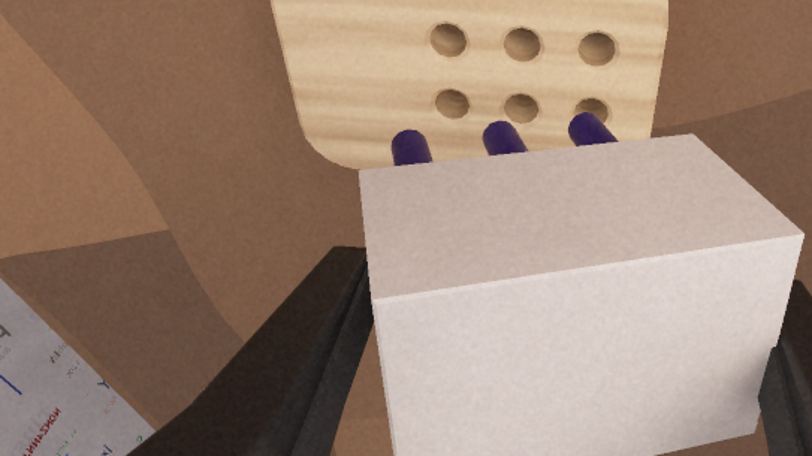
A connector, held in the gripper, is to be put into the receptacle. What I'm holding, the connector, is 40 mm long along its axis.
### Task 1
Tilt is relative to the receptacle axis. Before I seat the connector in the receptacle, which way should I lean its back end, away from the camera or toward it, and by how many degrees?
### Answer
Away from the camera, by 13 degrees.

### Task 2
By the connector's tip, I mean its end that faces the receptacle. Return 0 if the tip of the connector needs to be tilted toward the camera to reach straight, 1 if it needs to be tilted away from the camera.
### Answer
0

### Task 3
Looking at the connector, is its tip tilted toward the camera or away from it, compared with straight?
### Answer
away

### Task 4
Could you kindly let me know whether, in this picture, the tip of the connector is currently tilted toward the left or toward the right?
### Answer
The tip is tilted toward the left.

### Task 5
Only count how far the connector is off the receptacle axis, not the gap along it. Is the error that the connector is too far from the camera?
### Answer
Yes

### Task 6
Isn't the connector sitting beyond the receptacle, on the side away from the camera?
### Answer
Yes

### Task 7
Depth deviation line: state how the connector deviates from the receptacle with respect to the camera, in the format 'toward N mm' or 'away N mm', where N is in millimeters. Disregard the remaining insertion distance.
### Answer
away 1 mm
